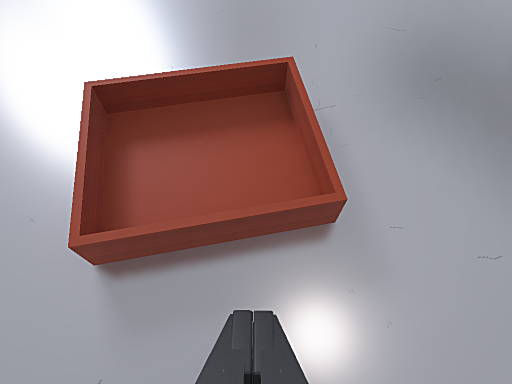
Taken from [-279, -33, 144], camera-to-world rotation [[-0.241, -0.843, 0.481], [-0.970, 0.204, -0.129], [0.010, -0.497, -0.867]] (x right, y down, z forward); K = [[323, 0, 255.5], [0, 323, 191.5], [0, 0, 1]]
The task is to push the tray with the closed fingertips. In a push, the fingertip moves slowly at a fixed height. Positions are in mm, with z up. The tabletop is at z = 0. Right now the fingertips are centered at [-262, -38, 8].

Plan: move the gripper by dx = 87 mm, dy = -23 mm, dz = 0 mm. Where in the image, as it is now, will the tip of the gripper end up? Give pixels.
[256, 142]

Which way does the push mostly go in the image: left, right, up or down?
up

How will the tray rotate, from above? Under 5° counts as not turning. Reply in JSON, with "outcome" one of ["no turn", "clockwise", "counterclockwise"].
{"outcome": "counterclockwise"}

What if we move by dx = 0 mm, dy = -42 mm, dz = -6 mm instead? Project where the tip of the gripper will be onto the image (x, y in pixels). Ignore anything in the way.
[349, 301]

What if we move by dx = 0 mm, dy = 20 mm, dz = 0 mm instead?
[202, 338]

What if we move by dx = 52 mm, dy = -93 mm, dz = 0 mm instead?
[406, 169]
